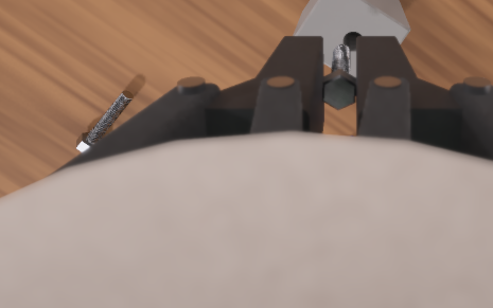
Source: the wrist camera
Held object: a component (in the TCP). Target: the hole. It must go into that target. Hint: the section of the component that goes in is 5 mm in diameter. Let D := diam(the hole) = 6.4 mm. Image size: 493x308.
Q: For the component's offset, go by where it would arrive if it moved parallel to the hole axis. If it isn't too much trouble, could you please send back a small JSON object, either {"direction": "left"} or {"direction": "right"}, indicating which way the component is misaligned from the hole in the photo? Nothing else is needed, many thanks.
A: {"direction": "left"}

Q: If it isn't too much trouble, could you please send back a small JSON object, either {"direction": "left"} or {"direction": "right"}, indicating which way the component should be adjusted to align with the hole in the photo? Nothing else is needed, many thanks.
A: {"direction": "right"}

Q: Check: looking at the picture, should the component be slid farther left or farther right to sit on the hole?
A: Farther right
